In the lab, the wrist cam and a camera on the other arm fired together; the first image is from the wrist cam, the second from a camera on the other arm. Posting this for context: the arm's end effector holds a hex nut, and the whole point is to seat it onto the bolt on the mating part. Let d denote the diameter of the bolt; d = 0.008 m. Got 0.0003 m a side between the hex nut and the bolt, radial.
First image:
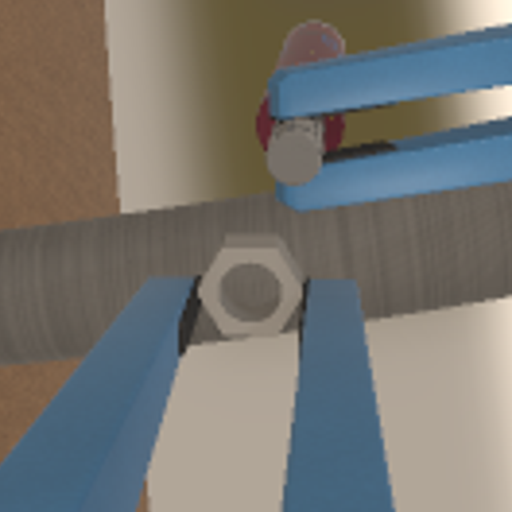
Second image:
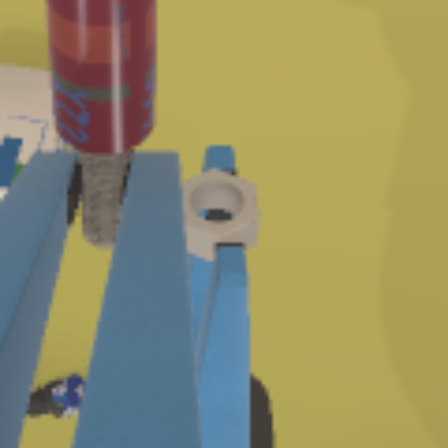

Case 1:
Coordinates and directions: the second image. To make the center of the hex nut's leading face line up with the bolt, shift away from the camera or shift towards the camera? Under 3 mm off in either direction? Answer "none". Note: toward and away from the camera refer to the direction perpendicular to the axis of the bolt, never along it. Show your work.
The second image: leading end at x=217, y=200, bolt at x=107, y=230
The first image: leading end at x=253, y=277, bolt at x=293, y=159
Let g be the gap along the axis, d the offset away from the second image's camera, and s the offset to the right in the second image
s ≈ 16.8 mm
In the second image it looks -4.1 mm out along the axis: 0.63 g - 0.77 d + 0.06 s = -4.1
In the first image it looks -2.5 mm across the axis (right is positive): -0.97 d + 0.24 s = -2.5
Solving: g = 0.1 mm, d = 6.7 mm
So: towards
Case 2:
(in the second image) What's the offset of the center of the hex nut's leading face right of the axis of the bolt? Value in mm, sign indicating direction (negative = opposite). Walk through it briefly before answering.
Leading end at x=217, y=200, bolt at x=107, y=230
Gap along the axis ≈ 0.2 mm
Pushed straight on, it lands at x=217, y=200
Its miss has a component of 108.8 px right
Scale that way ≈ 6.48 px/mm
Offset = 108.8 / 6.48 = 16.8 mm
So: 16.8
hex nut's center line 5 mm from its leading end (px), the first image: x=250, y=288
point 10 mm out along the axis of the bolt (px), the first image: x=290, y=176
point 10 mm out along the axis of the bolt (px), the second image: x=108, y=269
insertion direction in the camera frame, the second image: [0.01, -0.78, -0.63]
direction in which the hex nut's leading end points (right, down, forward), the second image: [0.01, -0.78, -0.62]
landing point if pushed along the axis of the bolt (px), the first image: x=253, y=276
